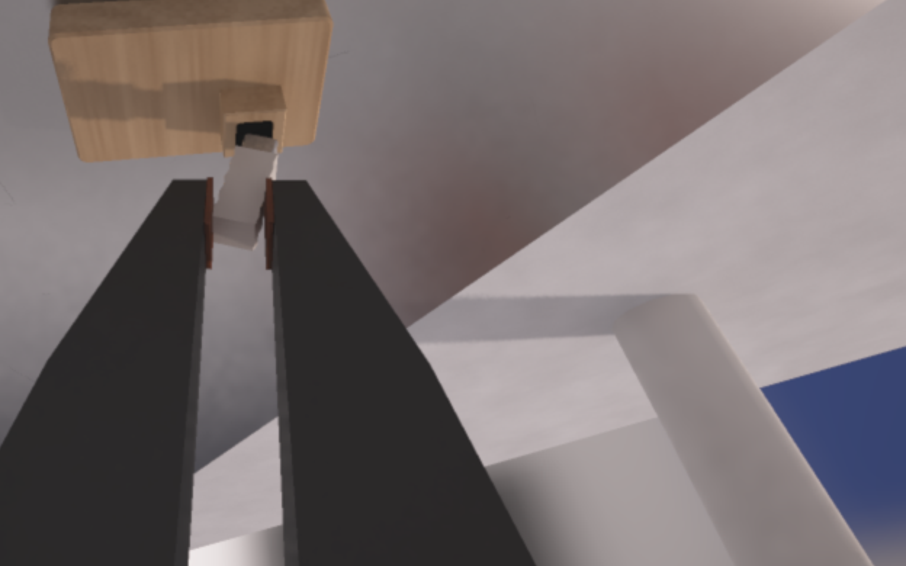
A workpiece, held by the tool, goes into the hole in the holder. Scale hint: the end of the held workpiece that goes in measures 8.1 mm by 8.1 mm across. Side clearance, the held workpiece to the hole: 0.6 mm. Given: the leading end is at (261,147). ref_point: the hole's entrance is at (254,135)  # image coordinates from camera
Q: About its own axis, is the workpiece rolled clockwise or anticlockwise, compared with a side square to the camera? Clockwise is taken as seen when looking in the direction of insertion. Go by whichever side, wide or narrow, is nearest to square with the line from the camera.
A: Anticlockwise

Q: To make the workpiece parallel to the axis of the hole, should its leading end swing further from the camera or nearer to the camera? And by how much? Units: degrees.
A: Nearer, 4°

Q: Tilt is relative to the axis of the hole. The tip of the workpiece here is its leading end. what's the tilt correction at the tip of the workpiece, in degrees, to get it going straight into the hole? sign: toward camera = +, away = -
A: +4°

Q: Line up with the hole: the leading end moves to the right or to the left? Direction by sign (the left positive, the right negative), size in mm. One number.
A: 1.0

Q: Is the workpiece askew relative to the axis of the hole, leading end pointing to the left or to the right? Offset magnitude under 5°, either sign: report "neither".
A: Right

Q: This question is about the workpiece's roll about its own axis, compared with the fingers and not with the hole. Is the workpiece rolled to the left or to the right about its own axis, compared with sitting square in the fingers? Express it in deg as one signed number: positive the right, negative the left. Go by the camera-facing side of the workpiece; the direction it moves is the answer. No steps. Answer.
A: 1

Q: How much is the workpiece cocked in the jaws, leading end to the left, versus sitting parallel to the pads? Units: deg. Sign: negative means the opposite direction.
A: -14
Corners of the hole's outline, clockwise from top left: (235,122), (274,119), (271,146), (235,149)
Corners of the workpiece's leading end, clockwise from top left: (246,133), (277,139), (275,161), (245,155)
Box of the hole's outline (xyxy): [235, 119, 274, 149]
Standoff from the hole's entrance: 3.2 mm
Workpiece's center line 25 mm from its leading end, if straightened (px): (277,230)
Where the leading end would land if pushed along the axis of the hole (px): (259,138)
